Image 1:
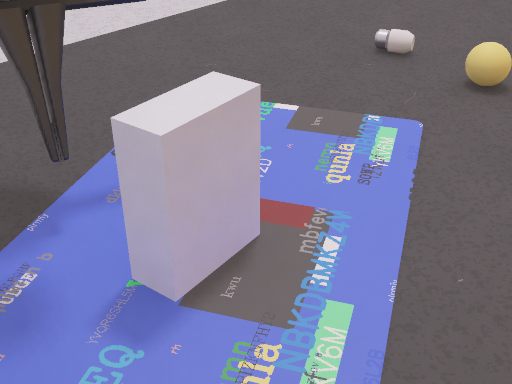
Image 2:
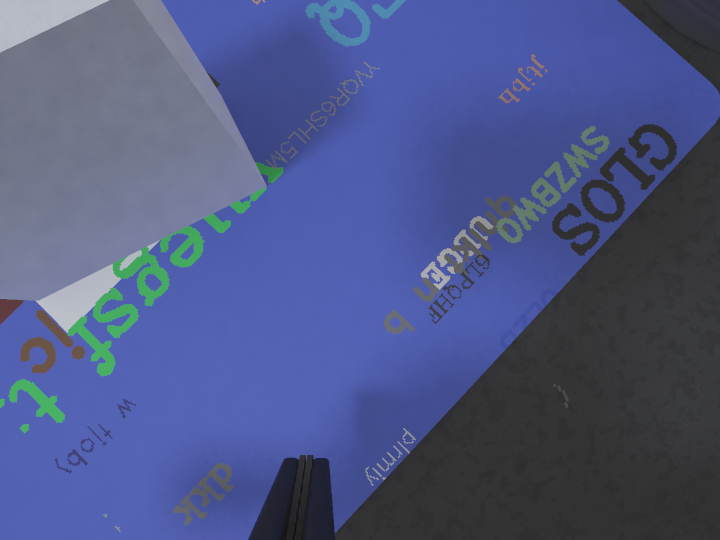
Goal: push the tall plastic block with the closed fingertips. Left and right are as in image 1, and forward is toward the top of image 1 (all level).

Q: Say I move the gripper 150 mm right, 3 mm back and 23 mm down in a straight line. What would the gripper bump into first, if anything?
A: The tall plastic block
